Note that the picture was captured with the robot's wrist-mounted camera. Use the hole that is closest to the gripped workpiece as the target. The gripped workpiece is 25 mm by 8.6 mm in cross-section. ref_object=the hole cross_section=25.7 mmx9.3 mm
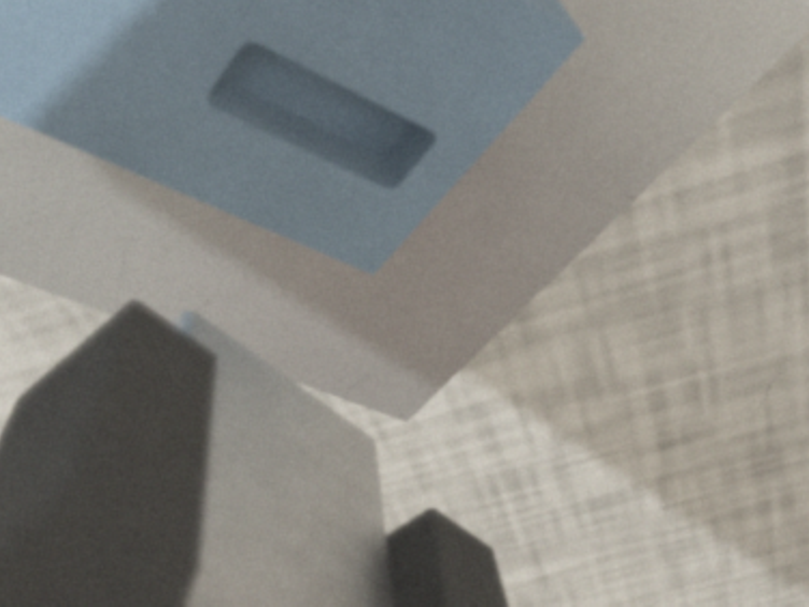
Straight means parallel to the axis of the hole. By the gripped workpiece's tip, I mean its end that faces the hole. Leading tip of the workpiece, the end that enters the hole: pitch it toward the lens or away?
Toward the lens
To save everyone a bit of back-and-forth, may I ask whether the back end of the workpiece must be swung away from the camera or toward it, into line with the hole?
Away
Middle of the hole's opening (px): [324, 119]
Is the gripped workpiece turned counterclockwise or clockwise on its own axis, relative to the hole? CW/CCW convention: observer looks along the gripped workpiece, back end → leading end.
Clockwise
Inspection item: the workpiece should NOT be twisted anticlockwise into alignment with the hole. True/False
False
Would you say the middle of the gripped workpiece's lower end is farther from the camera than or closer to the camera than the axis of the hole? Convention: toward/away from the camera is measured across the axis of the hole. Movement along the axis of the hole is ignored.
Farther
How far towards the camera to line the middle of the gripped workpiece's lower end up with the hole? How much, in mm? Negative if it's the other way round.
13.0
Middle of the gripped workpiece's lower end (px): [257, 398]
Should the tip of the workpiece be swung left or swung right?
It should be swung left.
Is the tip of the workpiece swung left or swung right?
It's swung right.
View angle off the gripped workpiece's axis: 47°
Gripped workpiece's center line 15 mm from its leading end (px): [254, 539]
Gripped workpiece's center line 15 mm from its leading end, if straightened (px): [269, 548]
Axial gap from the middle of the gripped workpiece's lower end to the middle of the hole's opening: 25.5 mm
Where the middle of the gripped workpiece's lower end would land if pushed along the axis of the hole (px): [244, 221]
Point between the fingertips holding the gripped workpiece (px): [268, 479]
